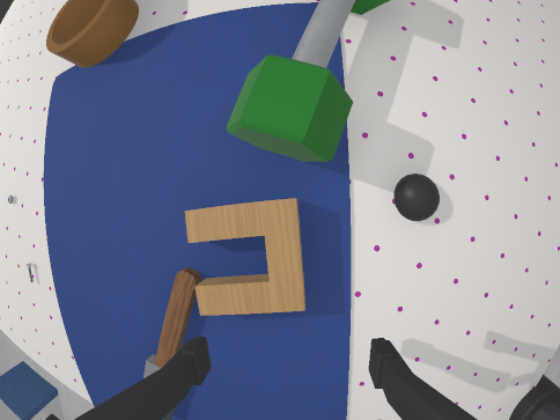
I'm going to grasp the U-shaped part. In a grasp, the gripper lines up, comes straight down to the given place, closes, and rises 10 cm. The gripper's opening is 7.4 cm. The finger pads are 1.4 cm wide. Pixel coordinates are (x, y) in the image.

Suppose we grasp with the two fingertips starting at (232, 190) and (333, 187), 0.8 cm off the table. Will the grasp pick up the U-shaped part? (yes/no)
no
